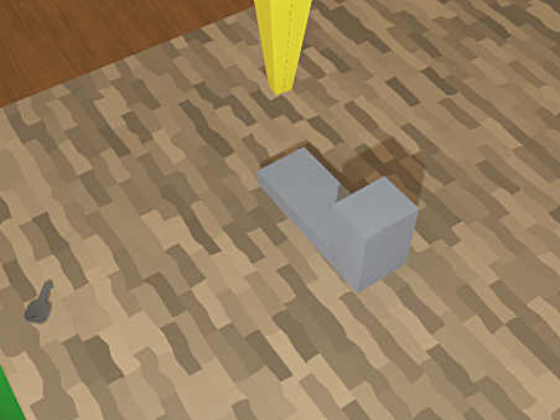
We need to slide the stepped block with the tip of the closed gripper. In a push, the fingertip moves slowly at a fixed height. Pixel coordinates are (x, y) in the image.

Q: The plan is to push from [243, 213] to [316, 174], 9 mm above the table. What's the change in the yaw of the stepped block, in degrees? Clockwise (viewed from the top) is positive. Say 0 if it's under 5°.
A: 31
